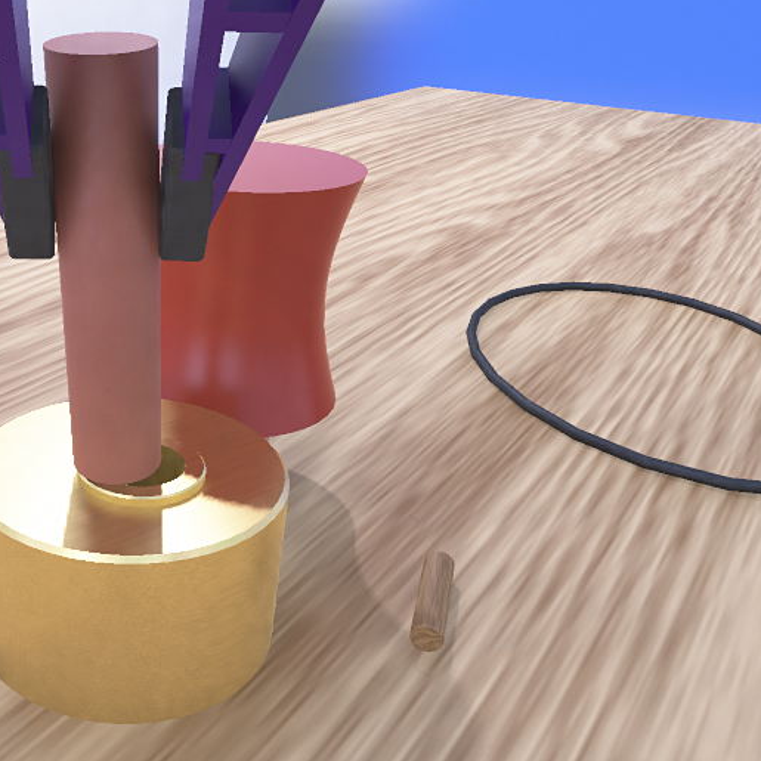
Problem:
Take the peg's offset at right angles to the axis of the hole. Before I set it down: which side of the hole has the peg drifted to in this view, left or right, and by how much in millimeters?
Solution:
Left, 5 millimeters
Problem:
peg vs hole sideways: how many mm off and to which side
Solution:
5 mm, left
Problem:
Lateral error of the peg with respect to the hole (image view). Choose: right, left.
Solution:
Left
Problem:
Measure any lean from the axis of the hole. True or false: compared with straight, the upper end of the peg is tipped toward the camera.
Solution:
True
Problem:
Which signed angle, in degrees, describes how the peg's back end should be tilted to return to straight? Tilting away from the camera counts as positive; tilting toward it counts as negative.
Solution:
+5°
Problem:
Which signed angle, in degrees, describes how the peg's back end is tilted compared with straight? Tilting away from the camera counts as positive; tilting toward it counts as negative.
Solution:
-5°
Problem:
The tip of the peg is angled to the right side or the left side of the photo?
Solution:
It is angled to the right side.
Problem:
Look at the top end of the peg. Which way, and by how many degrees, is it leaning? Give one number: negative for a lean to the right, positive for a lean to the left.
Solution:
+2°
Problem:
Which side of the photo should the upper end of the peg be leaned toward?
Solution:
The right.
